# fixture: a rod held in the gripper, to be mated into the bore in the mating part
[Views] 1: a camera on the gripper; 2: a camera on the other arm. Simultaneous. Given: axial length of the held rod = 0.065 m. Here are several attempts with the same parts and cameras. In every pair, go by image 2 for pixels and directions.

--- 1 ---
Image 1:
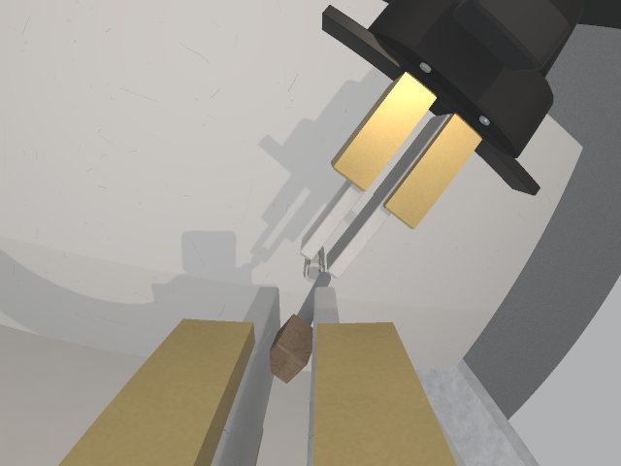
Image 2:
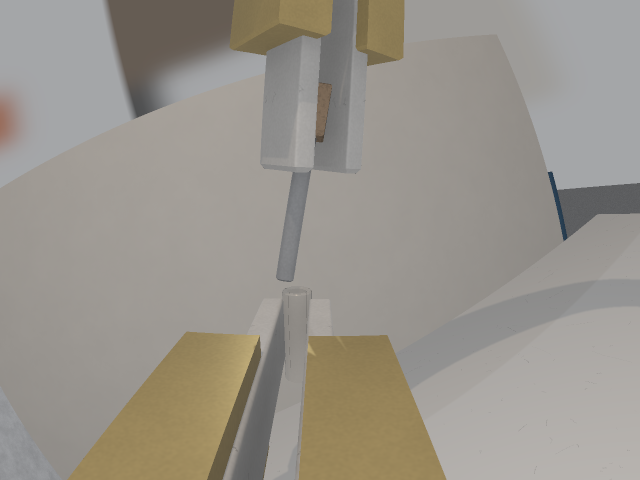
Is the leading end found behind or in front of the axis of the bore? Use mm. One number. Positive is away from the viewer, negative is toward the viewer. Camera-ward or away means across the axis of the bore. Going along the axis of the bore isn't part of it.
-2

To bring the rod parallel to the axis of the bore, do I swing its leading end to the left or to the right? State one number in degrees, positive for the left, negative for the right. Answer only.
-9.8

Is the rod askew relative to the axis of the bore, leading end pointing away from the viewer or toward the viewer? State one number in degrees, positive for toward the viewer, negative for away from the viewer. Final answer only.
5.7

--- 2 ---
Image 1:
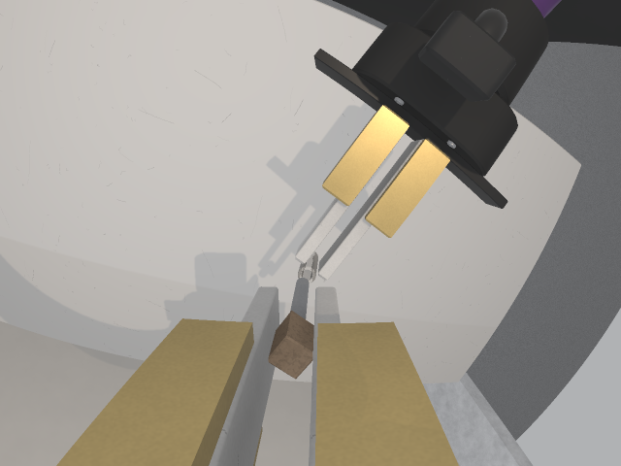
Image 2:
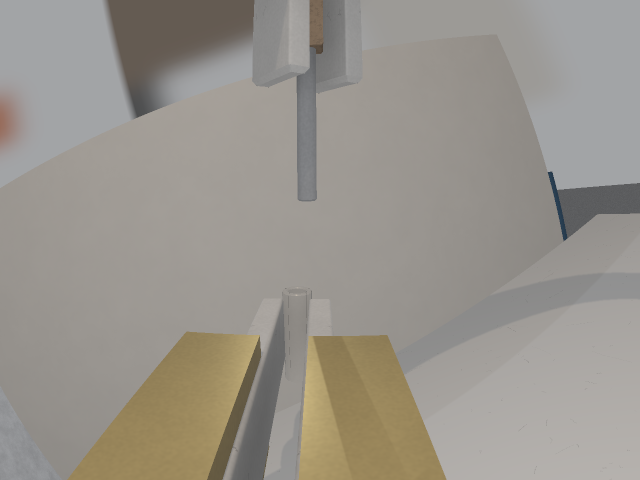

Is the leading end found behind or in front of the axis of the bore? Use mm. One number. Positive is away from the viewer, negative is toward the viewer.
-6

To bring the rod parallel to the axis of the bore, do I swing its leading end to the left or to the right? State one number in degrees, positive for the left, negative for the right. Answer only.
0.5

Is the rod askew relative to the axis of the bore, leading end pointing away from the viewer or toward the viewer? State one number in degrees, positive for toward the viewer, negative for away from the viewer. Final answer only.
-2.8

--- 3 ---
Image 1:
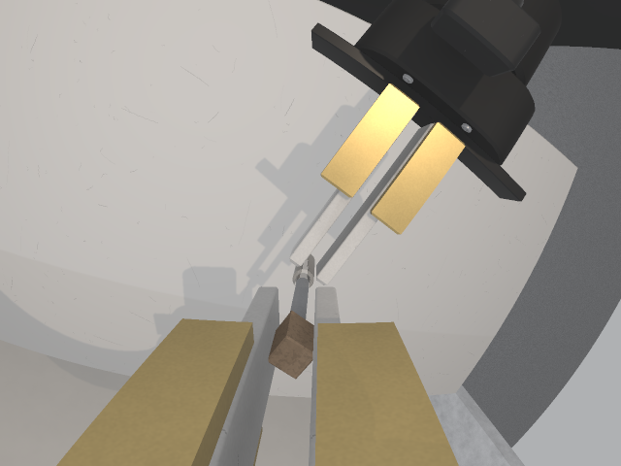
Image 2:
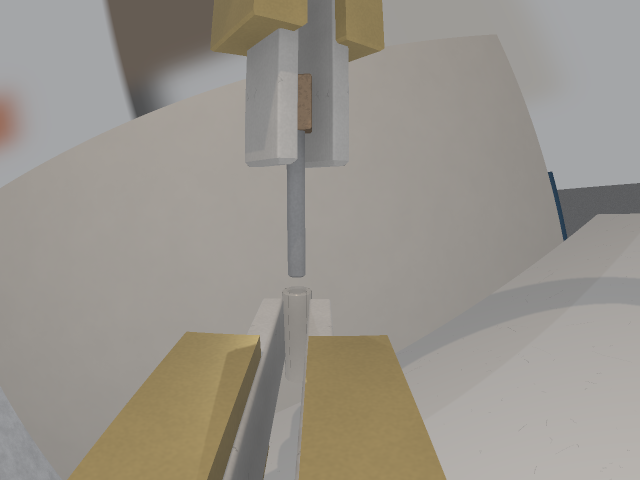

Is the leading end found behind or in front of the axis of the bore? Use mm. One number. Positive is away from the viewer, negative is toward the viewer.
0

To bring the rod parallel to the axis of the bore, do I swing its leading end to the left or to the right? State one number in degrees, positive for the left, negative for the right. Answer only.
0.0

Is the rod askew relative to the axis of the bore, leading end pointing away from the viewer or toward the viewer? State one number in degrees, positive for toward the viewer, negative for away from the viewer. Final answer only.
0.0
